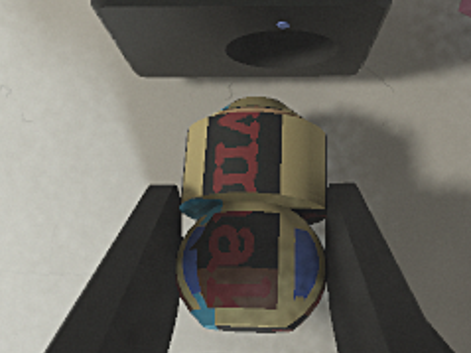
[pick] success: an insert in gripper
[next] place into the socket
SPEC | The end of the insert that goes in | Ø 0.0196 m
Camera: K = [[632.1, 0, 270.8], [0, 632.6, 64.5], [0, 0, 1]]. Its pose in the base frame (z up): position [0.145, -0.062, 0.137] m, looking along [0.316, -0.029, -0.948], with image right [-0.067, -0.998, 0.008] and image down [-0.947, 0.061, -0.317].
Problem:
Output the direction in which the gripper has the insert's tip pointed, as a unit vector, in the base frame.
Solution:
[0.98, -0.10, -0.15]
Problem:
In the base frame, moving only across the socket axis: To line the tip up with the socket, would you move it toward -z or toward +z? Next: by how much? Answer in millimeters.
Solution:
+z, 8.4 mm
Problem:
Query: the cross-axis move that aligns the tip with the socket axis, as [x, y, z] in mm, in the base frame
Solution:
[-0.2, -4.4, 8.4]
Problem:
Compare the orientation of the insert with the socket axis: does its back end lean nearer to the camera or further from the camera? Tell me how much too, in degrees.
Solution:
nearer, 9°
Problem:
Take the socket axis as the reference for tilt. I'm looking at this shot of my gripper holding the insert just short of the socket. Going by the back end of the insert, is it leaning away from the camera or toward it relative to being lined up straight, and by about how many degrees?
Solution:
Toward the camera, 9°
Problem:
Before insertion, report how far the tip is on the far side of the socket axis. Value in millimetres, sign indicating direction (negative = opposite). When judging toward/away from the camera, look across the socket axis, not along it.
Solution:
8.4
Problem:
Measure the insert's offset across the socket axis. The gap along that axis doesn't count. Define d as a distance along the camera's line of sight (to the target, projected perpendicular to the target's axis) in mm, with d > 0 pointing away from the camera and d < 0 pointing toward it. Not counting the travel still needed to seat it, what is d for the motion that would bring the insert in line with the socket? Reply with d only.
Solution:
-8.4
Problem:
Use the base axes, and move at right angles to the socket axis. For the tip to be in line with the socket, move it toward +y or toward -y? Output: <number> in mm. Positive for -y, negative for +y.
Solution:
4.4
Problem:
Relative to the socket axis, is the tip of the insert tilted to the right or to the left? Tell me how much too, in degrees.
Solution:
right, 2°
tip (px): (258, 107)
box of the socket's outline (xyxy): [225, 30, 337, 68]
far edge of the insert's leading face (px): (259, 118)
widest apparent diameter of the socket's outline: 112 px
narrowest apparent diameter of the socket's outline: 38 px
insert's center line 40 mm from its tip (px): (248, 327)
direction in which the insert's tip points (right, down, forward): [0.03, -0.89, 0.46]
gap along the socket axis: 8.8 mm
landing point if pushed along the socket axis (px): (258, 65)
